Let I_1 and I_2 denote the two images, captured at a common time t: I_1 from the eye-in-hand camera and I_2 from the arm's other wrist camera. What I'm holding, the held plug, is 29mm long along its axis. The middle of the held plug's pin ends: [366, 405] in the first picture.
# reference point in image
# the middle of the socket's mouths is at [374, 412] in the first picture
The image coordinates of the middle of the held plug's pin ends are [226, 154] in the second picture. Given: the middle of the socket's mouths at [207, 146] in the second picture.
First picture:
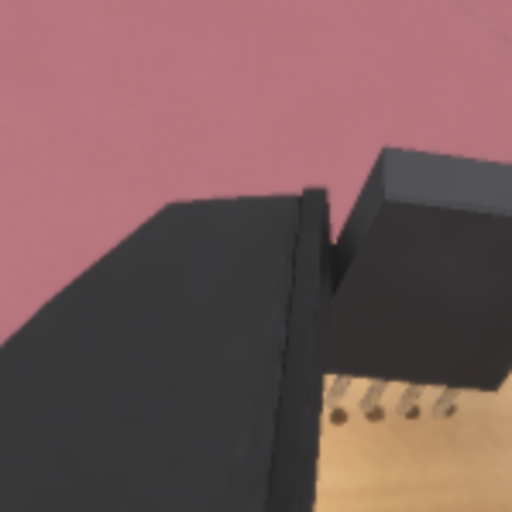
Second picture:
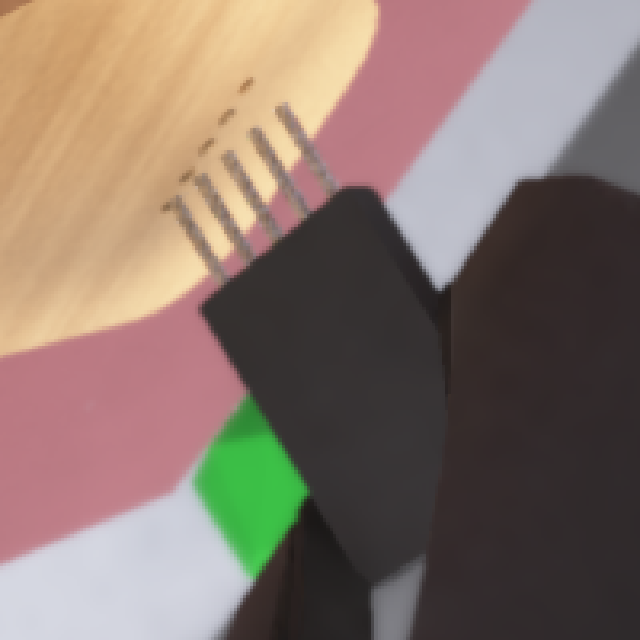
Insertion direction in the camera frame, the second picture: [-0.68, -0.70, 0.21]
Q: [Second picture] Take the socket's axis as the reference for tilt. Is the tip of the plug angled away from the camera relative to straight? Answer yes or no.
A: no
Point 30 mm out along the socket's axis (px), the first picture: [391, 167]
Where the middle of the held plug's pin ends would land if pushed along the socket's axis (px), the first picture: [365, 415]
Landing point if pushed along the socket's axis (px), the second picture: [211, 139]
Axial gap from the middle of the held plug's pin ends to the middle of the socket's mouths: 1.5 mm
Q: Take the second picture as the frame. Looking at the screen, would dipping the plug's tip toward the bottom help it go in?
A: Yes
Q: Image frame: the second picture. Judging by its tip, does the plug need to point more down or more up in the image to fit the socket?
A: down
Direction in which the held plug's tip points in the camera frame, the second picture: [-0.52, -0.85, 0.13]
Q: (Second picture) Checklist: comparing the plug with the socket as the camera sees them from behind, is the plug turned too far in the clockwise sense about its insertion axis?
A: Yes
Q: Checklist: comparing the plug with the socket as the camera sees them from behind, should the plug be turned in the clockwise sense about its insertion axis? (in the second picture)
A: No
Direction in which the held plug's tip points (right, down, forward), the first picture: [-0.28, 0.48, 0.83]
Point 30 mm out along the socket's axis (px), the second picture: [530, 465]
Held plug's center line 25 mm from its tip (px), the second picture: [425, 478]
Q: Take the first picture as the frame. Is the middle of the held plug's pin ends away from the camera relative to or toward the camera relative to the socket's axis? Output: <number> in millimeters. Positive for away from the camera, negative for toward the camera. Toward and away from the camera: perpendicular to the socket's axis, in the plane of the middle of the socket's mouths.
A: -0.3
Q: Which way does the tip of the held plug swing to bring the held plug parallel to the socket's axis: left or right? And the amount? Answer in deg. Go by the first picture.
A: Right, 14°
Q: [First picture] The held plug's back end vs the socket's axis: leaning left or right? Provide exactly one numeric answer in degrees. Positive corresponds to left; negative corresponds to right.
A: -14
